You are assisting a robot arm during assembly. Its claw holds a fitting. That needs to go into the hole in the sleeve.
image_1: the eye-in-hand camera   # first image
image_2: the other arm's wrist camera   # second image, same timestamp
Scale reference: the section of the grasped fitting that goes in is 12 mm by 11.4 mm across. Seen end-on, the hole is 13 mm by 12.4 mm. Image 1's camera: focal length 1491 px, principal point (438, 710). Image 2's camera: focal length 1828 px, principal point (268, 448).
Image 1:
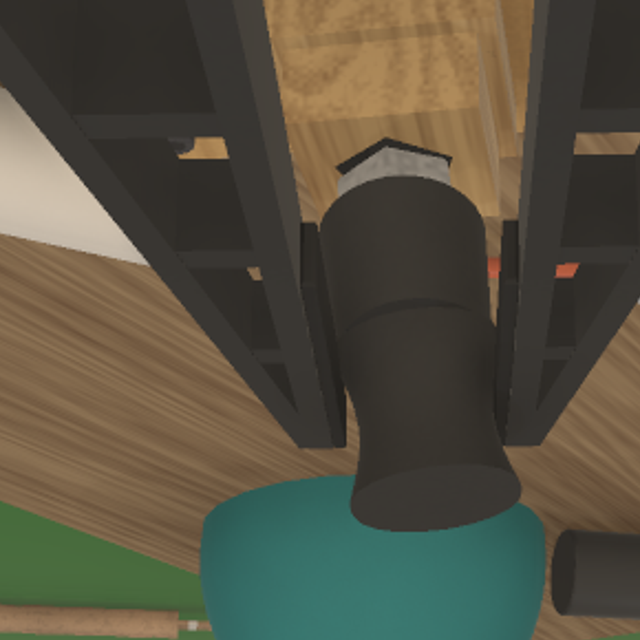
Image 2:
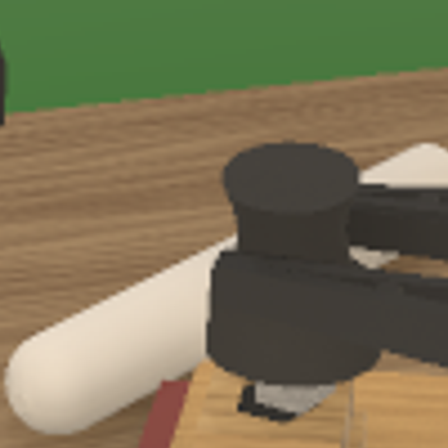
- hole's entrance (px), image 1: (396, 172)
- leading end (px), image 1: (394, 178)
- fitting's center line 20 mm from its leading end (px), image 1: (416, 348)
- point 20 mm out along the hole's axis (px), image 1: (396, 341)
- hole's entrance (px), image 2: (276, 399)
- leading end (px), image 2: (292, 389)
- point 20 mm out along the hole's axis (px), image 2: (278, 282)
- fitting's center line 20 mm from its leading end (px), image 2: (291, 279)
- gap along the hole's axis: 2.1 mm
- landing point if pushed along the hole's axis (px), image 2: (292, 401)
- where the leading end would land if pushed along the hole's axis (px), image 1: (394, 160)
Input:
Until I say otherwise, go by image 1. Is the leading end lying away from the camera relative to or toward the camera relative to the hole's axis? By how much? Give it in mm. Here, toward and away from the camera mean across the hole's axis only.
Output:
2.4 mm toward
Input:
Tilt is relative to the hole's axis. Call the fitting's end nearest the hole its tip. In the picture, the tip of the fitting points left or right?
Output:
left
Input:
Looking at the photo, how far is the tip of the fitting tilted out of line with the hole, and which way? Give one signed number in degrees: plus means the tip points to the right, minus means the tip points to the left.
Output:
-6.7°
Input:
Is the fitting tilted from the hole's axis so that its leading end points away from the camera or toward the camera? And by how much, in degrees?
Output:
0.8 deg away
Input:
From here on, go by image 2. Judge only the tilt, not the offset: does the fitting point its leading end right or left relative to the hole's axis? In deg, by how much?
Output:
1.1 deg right
